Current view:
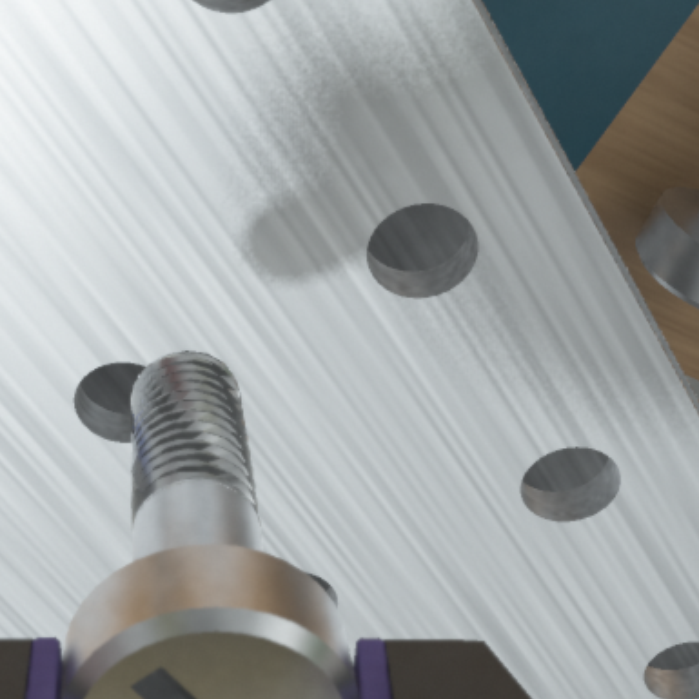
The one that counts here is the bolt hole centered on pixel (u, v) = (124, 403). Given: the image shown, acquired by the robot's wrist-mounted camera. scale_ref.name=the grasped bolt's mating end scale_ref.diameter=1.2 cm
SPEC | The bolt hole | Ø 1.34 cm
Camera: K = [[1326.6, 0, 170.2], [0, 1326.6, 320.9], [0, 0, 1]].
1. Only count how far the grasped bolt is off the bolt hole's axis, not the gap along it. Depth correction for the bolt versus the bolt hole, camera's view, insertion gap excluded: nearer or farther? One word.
farther
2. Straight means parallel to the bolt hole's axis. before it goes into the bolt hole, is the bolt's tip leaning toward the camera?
no
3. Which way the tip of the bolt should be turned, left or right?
It should be turned to the right.
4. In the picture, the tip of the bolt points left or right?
left
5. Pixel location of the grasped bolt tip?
(186, 396)
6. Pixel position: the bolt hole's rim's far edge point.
(122, 442)
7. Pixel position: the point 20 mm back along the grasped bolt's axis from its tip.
(194, 506)
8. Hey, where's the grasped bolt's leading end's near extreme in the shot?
(189, 349)
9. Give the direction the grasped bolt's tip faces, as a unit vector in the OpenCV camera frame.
[-0.03, -0.47, 0.88]
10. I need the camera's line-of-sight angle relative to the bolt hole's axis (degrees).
38
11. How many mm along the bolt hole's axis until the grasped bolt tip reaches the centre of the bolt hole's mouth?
25 mm
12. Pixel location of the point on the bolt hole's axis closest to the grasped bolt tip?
(111, 535)
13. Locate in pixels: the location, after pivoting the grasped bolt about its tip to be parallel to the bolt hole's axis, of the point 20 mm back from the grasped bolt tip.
(181, 524)
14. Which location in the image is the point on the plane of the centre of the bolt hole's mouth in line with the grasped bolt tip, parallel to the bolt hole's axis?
(190, 272)
